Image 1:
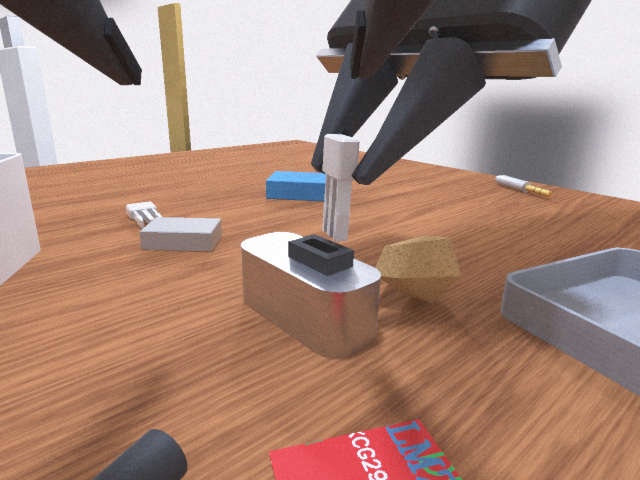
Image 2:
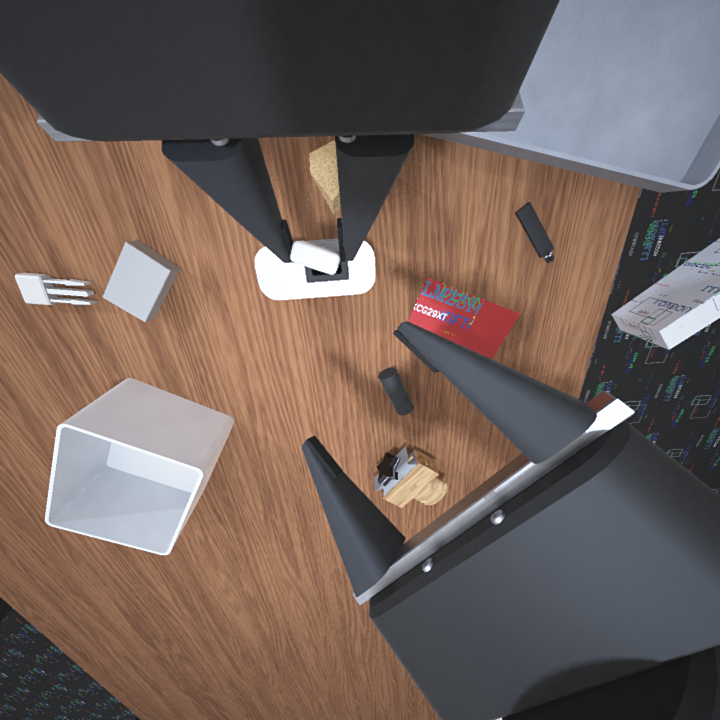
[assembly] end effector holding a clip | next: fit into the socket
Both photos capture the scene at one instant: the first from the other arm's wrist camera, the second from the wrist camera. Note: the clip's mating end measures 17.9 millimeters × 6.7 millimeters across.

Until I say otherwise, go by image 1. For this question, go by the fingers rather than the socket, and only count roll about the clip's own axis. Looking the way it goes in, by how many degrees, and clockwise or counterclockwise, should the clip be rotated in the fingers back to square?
It should be rotated 19.5° counterclockwise back to square.
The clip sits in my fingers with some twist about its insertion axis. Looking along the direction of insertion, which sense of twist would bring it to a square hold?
Counterclockwise
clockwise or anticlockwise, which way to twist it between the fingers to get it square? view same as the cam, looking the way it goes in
anticlockwise
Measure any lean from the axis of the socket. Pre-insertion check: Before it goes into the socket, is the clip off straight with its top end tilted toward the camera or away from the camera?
Its top end is tilted 1.6° away from the camera.
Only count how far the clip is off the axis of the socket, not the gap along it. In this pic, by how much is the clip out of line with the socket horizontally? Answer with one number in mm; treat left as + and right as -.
-6.5 mm
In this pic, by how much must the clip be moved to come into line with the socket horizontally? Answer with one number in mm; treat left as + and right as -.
+6.5 mm
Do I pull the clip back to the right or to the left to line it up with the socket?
left
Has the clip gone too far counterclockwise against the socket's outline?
No
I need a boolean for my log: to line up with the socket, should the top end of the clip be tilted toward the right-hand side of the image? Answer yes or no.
no
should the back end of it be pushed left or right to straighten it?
left
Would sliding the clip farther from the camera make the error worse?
Yes
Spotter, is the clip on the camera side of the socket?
No
